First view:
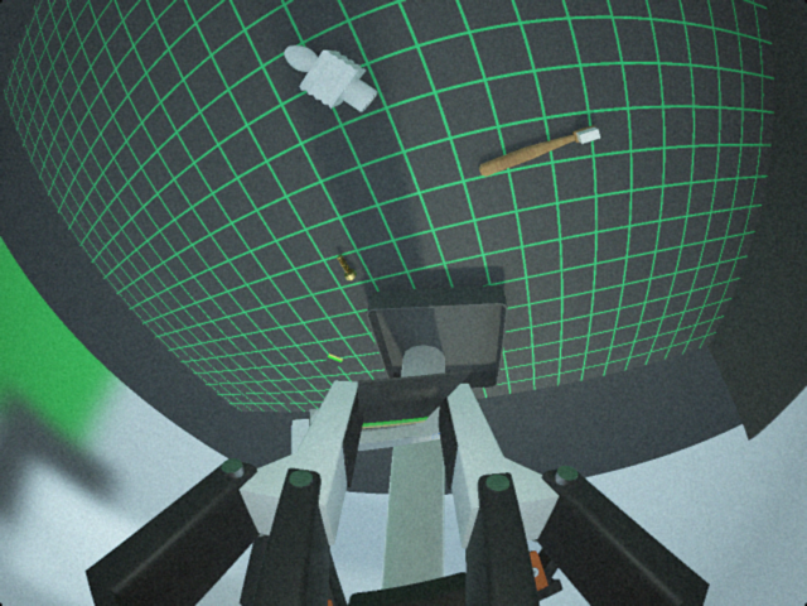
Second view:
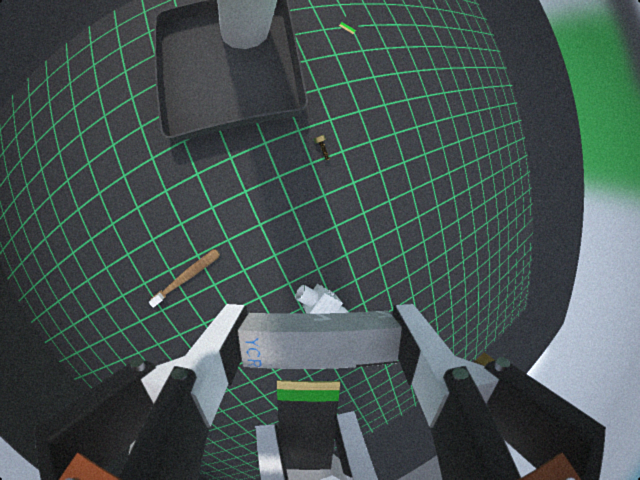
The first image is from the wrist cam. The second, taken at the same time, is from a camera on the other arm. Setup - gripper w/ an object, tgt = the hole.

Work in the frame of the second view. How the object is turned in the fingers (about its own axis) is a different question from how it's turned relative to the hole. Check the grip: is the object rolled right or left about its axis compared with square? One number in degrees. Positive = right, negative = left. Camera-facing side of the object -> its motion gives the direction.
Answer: -9
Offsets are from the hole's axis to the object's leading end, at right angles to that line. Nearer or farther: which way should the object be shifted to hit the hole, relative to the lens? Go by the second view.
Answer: Farther
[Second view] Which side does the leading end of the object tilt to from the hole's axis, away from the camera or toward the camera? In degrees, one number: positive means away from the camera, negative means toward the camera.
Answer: 5
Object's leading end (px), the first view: (392, 424)
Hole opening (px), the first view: (385, 426)
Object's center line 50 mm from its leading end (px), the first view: (410, 389)
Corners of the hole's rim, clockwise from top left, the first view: (354, 428), (414, 420), (415, 424), (354, 432)
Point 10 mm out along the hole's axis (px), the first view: (385, 420)
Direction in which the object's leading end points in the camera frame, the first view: [-0.12, 0.53, 0.84]
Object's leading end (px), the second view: (308, 381)
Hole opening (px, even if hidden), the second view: (314, 360)
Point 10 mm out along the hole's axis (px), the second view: (314, 380)
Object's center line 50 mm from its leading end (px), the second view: (306, 458)
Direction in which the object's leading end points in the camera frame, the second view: [0.04, -1.00, 0.01]
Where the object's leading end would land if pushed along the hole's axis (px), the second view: (307, 363)
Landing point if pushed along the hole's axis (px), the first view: (391, 430)
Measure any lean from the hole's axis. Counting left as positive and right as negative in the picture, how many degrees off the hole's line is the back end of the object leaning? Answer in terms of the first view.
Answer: -4°
